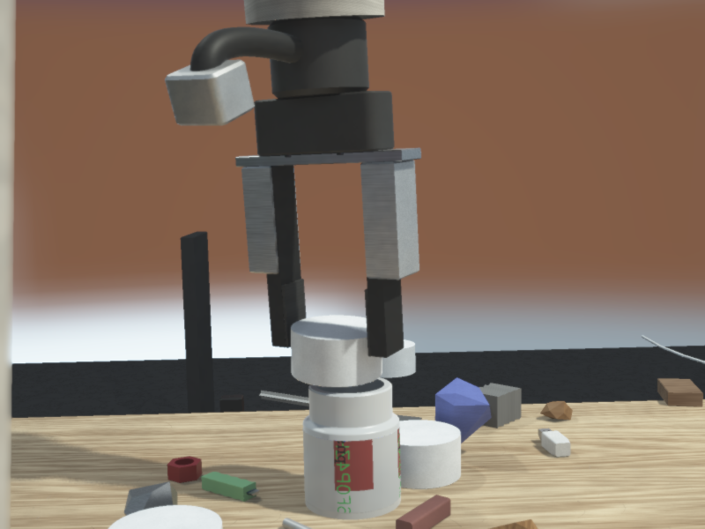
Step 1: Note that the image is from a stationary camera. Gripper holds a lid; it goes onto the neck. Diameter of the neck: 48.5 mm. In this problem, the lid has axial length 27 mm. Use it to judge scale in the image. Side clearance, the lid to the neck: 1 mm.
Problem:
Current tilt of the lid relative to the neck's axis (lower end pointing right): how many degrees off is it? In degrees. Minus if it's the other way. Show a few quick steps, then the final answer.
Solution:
Lower end at (336, 371)
20 mm back along its center line: (336, 339)
If it were straight, that would be at (336, 338)
The difference has a component of 0.9 px right
At about 1.71 px/mm, that's 0.9 / 1.71 = 0.5 mm
Its back end leans asin(0.5 / 20) = 1° that way, so its lower end points left
Final answer: -1

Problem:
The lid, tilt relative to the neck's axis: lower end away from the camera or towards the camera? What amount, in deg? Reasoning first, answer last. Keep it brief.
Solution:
If it were straight, the lid would be seen about 77° from end-on
It's seen about 71° from end-on
Its back end leans 77 - 71 = 6° towards the camera, so its lower end points away from the camera
Final answer: Away, 6°

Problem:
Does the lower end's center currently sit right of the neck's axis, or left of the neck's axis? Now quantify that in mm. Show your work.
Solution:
Lower end at (336, 371), neck at (350, 384)
Gap along the axis ≈ 6.5 mm
Pushed straight on, it lands at (337, 382)
Its miss has a component of 13.2 px left
Scale that way ≈ 1.71 px/mm
Offset = 13.2 / 1.71 = 7.7 mm
Final answer: Left, 7.7 mm

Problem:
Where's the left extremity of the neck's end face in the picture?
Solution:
(310, 385)

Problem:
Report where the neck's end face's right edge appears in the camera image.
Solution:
(390, 383)

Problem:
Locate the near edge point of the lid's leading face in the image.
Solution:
(336, 387)

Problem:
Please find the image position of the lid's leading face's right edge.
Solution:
(382, 371)

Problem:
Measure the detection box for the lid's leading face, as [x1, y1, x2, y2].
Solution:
[291, 357, 382, 387]
